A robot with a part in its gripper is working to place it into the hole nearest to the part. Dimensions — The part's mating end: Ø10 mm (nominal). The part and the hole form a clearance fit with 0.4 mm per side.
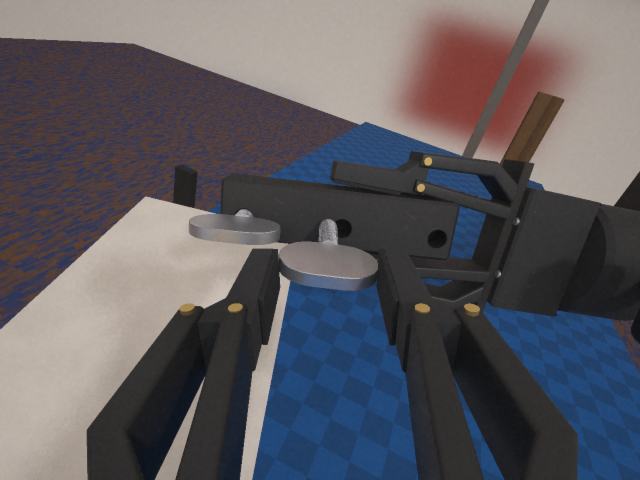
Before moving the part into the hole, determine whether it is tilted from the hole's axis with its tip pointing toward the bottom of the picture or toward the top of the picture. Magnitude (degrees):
8.6° up
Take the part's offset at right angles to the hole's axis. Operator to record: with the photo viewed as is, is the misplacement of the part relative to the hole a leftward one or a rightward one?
Leftward
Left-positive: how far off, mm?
8 mm
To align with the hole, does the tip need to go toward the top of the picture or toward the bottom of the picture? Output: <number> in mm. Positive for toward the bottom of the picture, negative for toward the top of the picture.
2
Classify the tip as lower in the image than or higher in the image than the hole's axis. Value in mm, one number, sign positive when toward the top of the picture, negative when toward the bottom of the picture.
2
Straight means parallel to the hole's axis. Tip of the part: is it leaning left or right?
Right.
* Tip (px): (328, 227)
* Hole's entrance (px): (341, 229)
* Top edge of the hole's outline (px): (342, 219)
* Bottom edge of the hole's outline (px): (341, 238)
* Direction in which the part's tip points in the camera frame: [0.02, -0.41, 0.91]
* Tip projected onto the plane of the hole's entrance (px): (327, 225)
